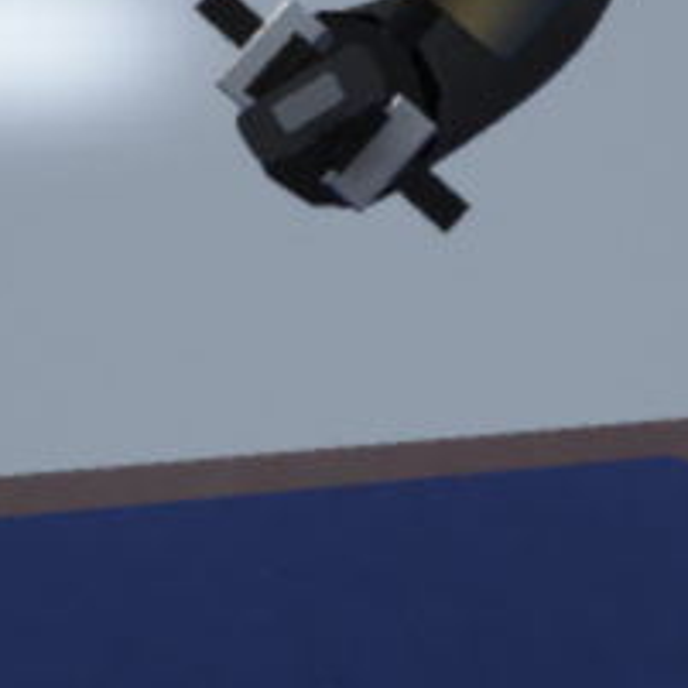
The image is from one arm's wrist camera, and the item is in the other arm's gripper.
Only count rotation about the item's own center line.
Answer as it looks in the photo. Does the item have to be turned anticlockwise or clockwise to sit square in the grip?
Anticlockwise

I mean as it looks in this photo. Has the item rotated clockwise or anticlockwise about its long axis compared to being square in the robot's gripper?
Clockwise

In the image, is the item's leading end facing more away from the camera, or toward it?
Toward
